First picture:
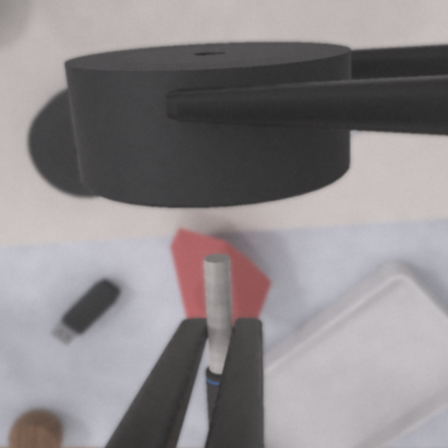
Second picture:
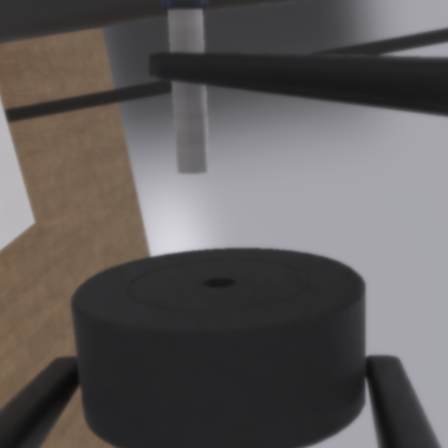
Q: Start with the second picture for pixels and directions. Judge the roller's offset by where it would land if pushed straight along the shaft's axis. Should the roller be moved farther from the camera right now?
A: Yes
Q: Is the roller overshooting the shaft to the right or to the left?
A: right
